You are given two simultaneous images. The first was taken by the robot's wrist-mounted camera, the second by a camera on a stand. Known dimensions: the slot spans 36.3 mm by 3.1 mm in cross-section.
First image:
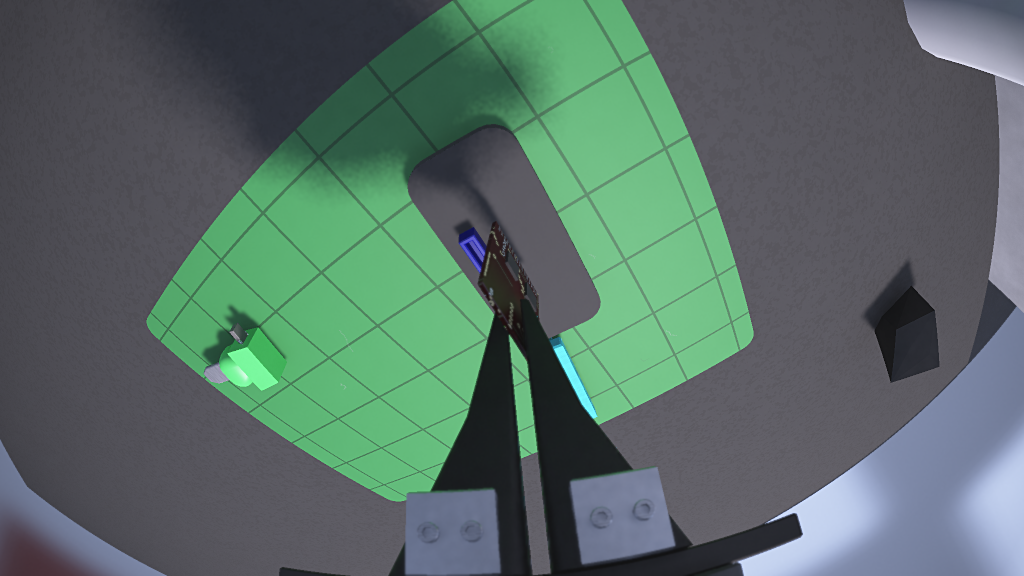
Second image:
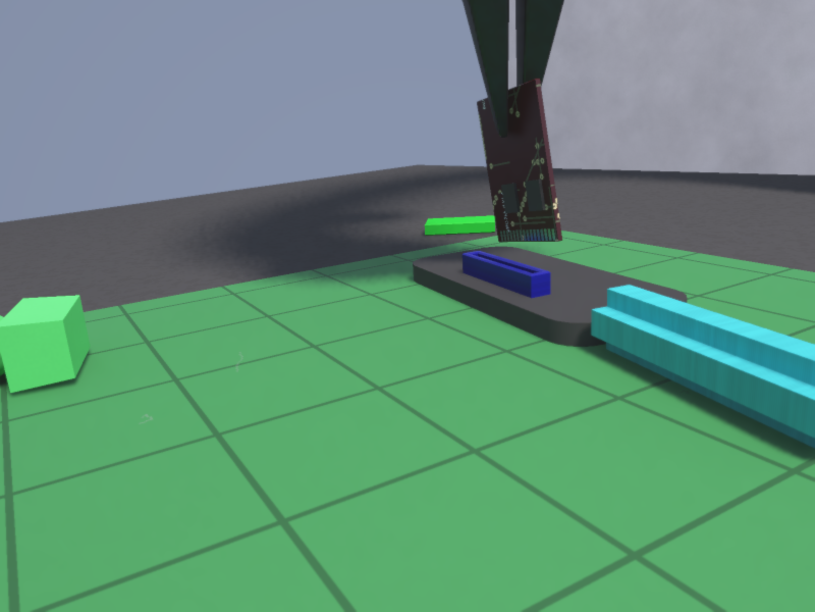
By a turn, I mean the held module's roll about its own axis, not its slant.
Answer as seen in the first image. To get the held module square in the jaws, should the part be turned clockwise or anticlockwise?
clockwise

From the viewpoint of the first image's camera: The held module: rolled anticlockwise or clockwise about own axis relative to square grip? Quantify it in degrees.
anticlockwise, 23 degrees

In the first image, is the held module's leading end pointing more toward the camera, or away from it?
away
